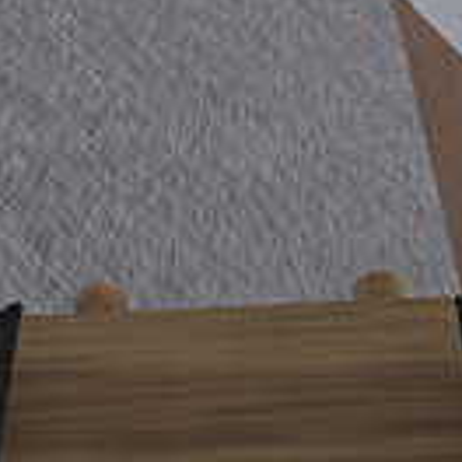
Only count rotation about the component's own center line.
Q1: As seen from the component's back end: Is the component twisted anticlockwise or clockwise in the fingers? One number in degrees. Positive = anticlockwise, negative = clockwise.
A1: 3
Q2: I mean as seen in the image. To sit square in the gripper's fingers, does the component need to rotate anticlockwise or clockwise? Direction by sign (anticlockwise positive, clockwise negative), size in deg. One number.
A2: -3
